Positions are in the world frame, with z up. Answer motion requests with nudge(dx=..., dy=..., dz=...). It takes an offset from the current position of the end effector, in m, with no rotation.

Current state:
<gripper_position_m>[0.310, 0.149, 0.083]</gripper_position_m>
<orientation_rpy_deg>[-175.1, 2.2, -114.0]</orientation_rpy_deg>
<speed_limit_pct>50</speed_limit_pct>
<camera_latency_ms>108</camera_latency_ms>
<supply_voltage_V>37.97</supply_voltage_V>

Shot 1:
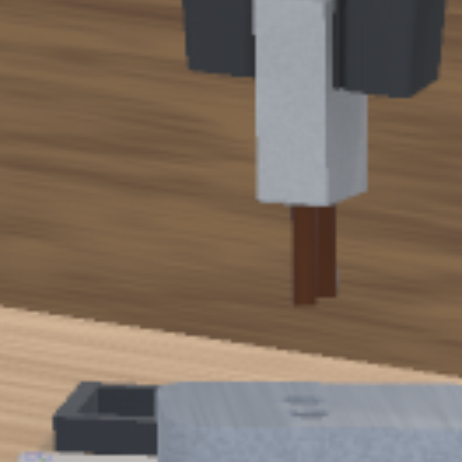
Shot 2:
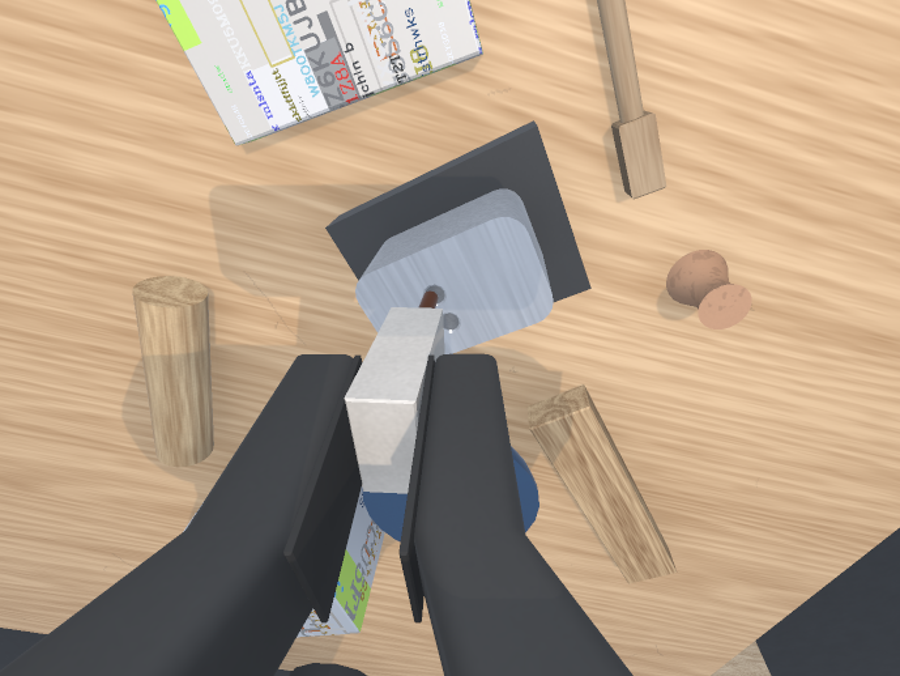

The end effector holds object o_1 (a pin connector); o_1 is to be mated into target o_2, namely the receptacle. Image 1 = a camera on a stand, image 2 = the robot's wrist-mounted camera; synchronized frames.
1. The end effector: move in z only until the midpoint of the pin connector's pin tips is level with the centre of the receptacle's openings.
nudge(dx=0.000, dy=0.000, dz=-0.013)

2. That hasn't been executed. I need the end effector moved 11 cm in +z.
nudge(dx=0.000, dy=0.000, dz=0.110)
